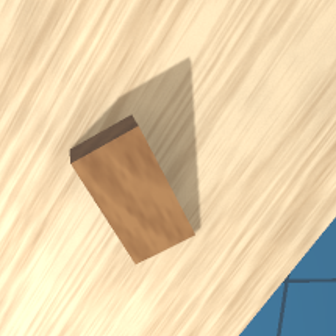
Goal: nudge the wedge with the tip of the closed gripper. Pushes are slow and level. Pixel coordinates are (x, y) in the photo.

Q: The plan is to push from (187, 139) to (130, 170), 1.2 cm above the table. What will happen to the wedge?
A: It slides, and turns counterclockwise by about 15° (seen from above).
